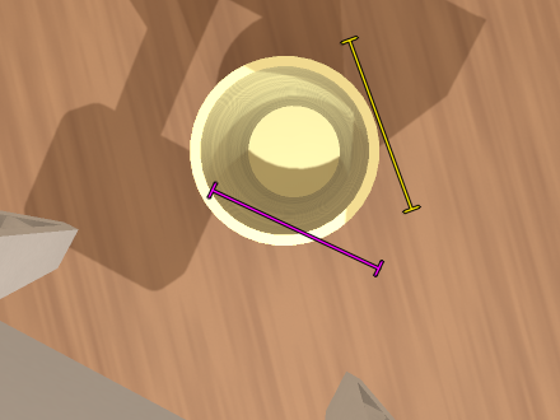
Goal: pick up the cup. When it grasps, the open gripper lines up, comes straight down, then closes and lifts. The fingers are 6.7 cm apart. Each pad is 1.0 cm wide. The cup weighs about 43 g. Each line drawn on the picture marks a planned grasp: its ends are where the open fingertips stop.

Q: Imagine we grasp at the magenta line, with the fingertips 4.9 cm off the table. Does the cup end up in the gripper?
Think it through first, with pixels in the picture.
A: Open fingertips: (212, 190) and (378, 268)
Way in: a finger hits the cup at (206, 178).
Answer: No.
